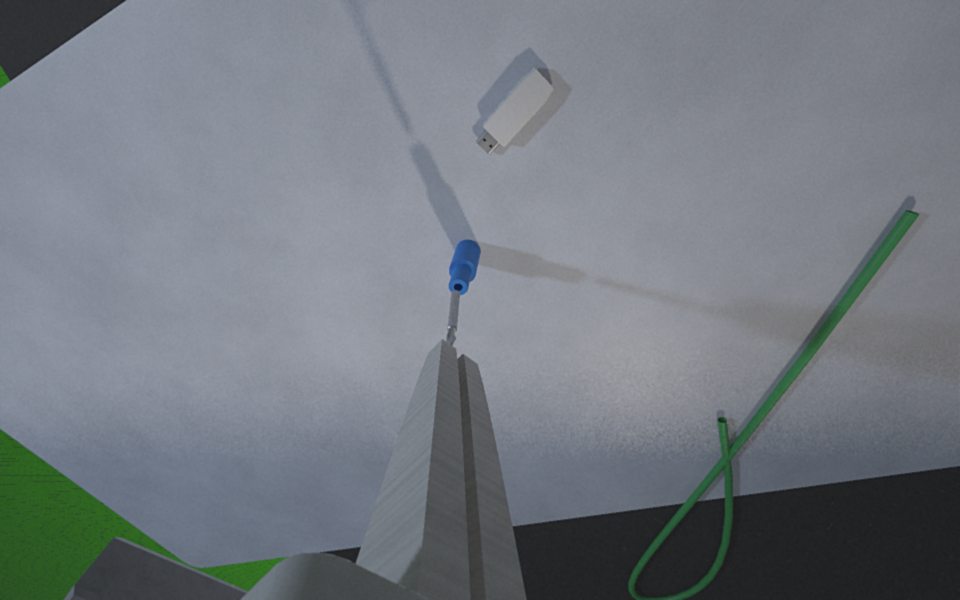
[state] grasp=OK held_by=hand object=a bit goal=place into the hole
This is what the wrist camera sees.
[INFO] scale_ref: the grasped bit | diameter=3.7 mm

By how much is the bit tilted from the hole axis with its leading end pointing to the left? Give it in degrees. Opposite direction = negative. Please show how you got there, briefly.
Leading end at (455, 293)
30 mm back along its center line: (450, 342)
If it were straight, that would be at (443, 337)
The difference has a component of 8.5 px to the right
At about 2.8 px/mm, that's 8.5 / 2.8 = 3.0 mm
Its rear end leans asin(3.0 / 30) = 6° that way, so its leading end points to the left
=> +6
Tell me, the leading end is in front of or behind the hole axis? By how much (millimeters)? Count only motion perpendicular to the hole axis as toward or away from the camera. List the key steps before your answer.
Leading end at (455, 293), hole at (458, 287)
Gap along the axis ≈ 6.2 mm
Pushed straight in, it lands at (457, 285)
Its miss has a component of 1.2 px toward the viewer
Scale that way ≈ 1.98 px/mm
Offset = 1.2 / 1.98 = 0.6 mm
=> In front, 0.6 mm
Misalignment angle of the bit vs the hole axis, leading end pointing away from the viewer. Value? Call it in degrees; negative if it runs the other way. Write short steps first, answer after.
Leading end at (455, 293)
30 mm back along its center line: (450, 342)
If it were straight, that would be at (443, 337)
The difference has a component of 3.0 px away from the viewer
At about 2.18 px/mm, that's 3.0 / 2.18 = 1.4 mm
Its rear end leans asin(1.4 / 30) = 3° that way, so its leading end points toward the viewer
=> -3
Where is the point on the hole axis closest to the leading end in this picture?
(456, 294)
